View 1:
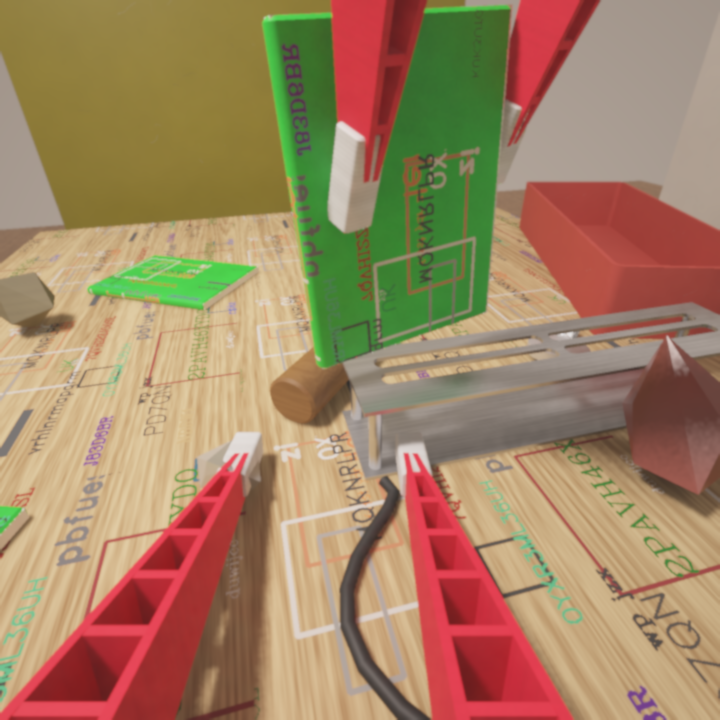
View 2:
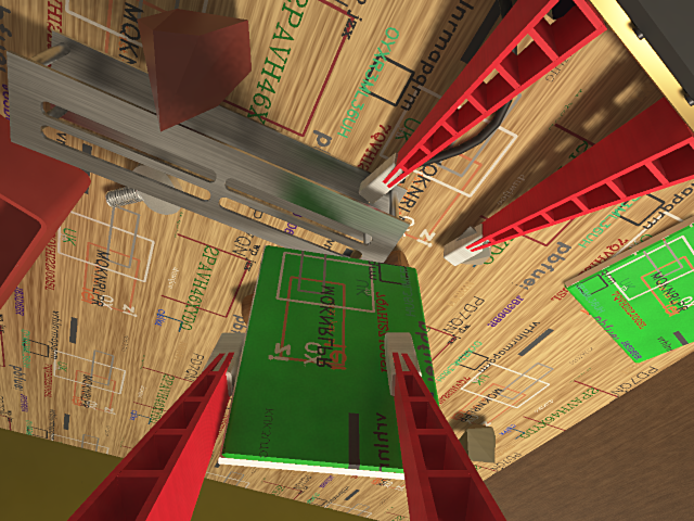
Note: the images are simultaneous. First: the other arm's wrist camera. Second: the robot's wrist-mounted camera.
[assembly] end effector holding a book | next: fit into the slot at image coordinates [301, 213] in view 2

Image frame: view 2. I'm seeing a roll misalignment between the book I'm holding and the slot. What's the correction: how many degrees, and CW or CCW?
13° CW
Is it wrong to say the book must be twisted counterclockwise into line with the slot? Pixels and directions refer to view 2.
Yes
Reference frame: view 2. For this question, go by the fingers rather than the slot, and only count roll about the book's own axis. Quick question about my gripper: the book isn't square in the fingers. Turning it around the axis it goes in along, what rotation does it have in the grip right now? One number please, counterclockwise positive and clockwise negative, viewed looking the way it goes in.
-12°
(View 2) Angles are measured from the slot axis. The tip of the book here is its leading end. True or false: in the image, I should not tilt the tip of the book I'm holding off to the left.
True
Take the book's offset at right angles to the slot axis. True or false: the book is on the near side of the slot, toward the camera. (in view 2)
False
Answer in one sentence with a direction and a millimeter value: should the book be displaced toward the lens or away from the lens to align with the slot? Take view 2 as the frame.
It should be displaced 13.9 mm toward the lens.
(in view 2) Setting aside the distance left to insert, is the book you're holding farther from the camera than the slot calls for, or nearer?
Farther
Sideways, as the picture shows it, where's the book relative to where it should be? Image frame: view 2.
Too far right
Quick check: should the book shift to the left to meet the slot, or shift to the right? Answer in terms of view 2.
It should shift to the left.
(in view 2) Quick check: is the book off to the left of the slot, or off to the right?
It's off to the right.
